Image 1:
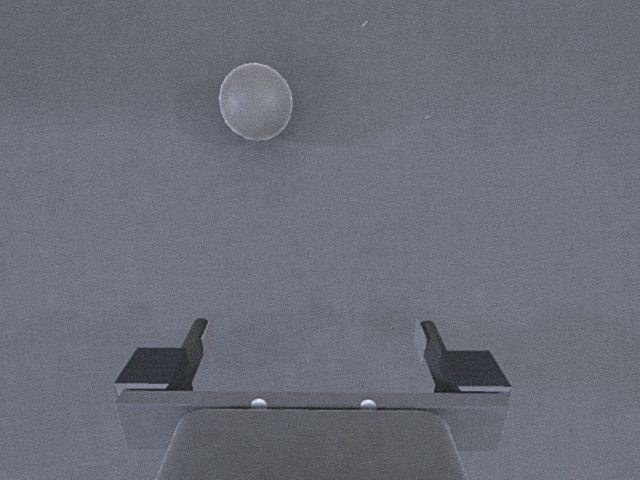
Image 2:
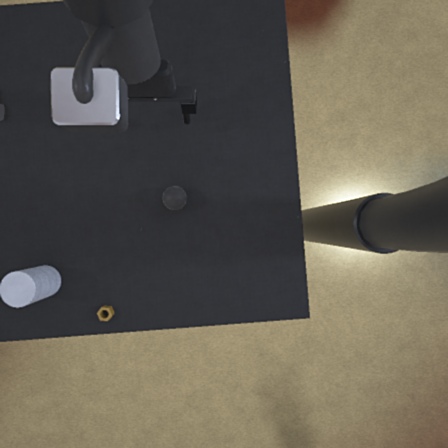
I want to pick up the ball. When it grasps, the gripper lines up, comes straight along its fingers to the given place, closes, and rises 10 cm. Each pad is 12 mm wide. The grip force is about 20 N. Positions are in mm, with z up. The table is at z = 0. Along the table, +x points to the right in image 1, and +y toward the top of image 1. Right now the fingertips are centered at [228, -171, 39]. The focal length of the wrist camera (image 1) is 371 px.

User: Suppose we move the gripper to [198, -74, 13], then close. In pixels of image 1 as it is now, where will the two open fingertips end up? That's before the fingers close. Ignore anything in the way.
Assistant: [163, 120] and [343, 123]

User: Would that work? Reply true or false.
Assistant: true
